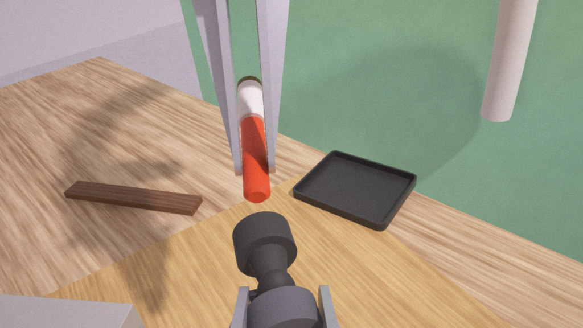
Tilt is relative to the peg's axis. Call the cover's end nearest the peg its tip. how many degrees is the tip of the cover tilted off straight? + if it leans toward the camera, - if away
-9°
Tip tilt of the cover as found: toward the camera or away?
As found, the tip is tilted 9° away from the camera.
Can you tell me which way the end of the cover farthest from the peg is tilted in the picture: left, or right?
Right
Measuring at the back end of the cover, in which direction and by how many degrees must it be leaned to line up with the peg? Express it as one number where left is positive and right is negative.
+8°
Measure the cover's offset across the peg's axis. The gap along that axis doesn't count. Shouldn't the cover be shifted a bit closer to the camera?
No
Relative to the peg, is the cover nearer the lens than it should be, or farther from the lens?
Nearer
